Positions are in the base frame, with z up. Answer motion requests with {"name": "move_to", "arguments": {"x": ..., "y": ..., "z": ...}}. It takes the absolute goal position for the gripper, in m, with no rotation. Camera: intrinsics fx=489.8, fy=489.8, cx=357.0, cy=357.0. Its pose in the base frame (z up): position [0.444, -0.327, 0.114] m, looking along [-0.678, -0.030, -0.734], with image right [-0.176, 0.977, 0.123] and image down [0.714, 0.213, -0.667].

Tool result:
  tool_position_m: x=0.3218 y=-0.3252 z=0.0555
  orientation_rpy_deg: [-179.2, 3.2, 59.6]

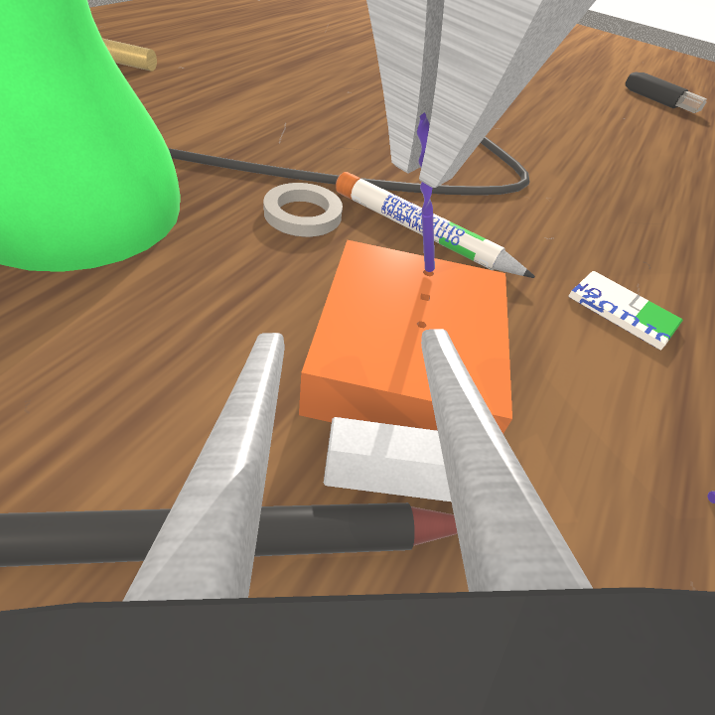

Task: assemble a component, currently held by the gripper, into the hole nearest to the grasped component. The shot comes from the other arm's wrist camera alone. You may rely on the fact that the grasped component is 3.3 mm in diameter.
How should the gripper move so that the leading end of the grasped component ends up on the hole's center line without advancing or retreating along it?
{"name": "move_to", "arguments": {"x": 0.3219, "y": -0.3253, "z": 0.0555}}
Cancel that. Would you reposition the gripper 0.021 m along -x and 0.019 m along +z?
{"name": "move_to", "arguments": {"x": 0.3008, "y": -0.3252, "z": 0.0745}}
